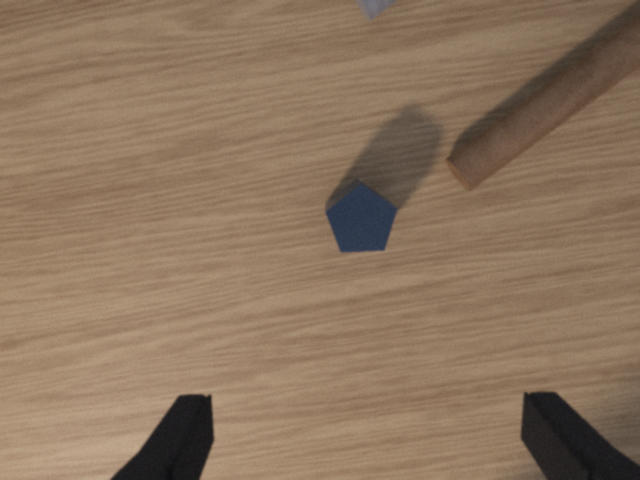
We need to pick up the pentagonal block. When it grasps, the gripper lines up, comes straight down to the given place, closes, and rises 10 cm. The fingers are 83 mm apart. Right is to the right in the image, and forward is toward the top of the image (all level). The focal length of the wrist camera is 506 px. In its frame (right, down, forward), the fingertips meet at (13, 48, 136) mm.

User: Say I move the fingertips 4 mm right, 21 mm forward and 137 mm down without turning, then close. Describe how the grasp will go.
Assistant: It's held firmly, and lifts cleanly.

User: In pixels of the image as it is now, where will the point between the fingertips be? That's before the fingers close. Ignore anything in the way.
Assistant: (354, 239)
